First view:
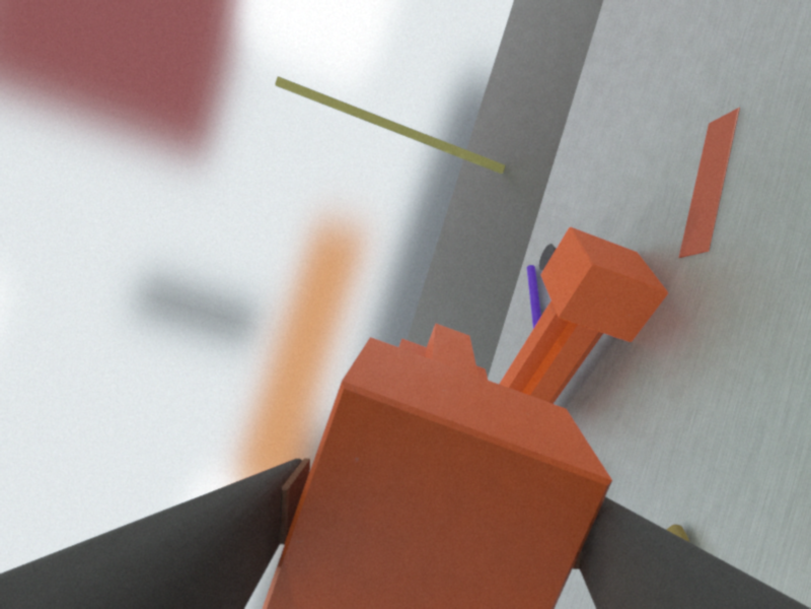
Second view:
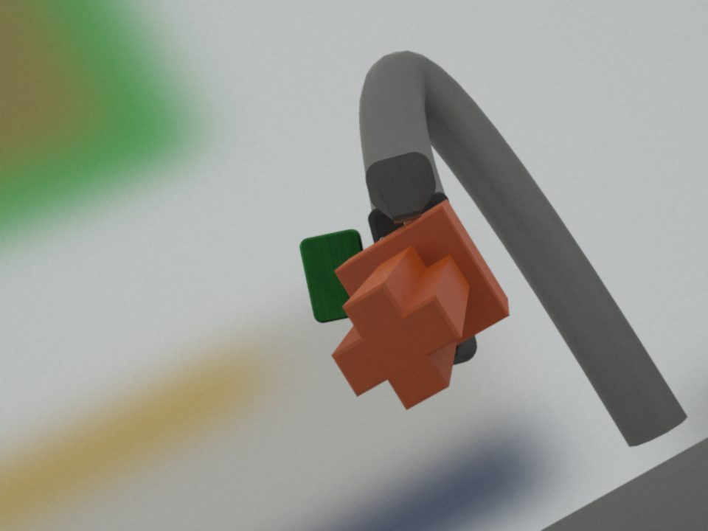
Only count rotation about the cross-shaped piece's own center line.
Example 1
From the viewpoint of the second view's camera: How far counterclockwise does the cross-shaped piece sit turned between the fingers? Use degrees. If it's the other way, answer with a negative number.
17.1
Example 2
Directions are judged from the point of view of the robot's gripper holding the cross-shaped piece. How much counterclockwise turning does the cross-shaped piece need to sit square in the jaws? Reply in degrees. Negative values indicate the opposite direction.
17.1
